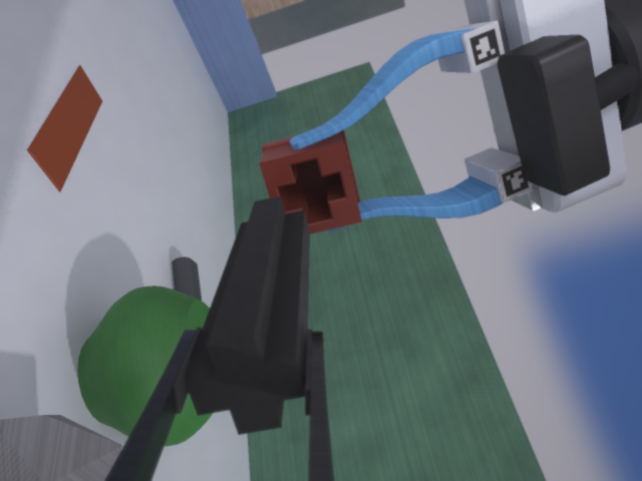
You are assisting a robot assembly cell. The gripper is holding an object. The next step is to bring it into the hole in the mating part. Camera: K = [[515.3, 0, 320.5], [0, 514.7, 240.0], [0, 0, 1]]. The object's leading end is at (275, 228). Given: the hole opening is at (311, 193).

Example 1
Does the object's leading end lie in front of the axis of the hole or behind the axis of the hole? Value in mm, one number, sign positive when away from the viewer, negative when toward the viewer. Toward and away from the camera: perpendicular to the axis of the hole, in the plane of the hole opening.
+15

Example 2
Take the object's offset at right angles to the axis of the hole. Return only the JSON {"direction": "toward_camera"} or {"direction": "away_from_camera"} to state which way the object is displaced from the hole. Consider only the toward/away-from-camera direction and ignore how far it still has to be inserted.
{"direction": "away_from_camera"}

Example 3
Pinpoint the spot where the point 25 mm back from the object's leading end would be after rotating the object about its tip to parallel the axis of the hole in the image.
(270, 250)

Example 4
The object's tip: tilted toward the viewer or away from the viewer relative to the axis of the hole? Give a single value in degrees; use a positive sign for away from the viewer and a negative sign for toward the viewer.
-1

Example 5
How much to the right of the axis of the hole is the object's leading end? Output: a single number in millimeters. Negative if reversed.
-14

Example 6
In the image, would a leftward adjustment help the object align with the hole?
No

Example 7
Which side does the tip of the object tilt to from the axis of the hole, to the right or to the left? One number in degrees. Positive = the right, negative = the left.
-1

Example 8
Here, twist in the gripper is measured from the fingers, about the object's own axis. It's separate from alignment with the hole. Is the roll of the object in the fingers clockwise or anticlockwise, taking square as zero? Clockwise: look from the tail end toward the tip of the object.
anticlockwise

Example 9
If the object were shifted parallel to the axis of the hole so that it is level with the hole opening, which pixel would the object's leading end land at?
(277, 220)

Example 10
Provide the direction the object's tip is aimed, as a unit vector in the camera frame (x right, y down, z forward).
[-0.01, -0.39, 0.92]

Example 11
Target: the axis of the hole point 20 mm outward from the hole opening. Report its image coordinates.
(311, 207)

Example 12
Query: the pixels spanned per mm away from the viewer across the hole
2.1
